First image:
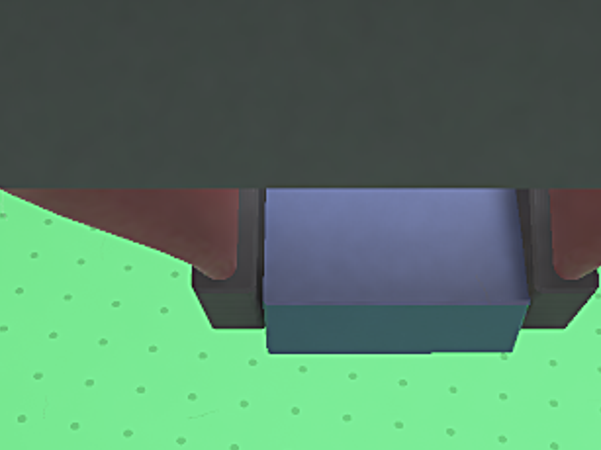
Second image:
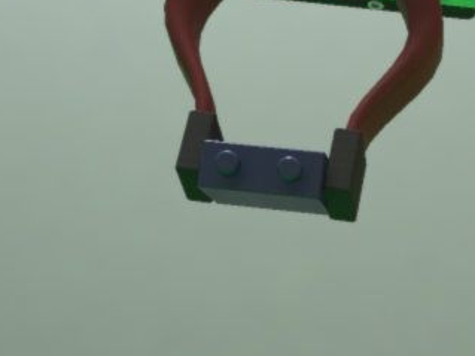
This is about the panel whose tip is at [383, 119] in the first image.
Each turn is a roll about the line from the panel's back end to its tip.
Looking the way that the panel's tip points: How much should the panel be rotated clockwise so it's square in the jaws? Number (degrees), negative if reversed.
-2
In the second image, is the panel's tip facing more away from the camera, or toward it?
toward
